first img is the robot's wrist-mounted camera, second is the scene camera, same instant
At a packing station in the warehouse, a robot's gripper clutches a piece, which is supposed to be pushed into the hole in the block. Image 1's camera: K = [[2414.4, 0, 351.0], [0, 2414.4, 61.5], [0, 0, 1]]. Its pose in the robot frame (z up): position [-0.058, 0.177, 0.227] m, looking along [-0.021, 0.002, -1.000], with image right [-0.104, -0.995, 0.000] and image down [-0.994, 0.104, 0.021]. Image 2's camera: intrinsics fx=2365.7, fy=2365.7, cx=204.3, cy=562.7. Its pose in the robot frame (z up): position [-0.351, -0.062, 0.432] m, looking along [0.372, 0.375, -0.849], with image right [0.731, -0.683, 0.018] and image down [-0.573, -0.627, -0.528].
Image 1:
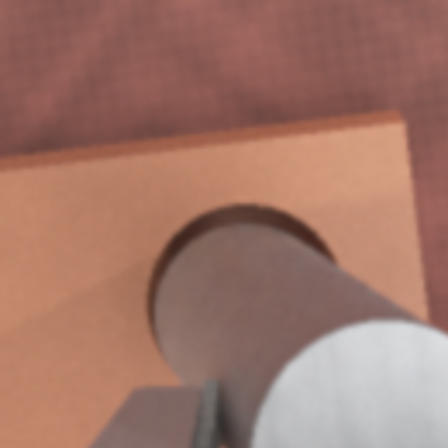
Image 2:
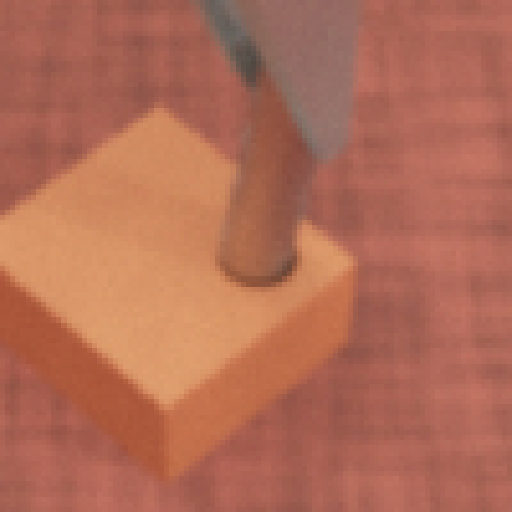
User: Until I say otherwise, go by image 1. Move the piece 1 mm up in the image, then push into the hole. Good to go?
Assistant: No. Tilt the piece's rear end 9 deg left, pivoting on its tip. Then make that move, and guide it straight in.
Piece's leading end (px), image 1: (245, 314)
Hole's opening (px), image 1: (246, 303)
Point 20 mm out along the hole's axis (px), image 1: (237, 329)
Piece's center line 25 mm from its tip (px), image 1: (278, 348)
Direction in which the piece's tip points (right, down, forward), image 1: [-0.16, -0.02, 0.99]
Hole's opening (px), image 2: (257, 255)
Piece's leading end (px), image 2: (255, 249)
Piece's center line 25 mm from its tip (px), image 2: (270, 192)
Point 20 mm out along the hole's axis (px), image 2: (260, 200)
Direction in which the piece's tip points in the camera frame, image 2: [-0.12, 0.41, 0.90]
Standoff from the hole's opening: 3 mm
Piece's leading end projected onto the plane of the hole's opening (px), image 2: (254, 256)
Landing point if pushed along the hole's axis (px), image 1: (246, 311)
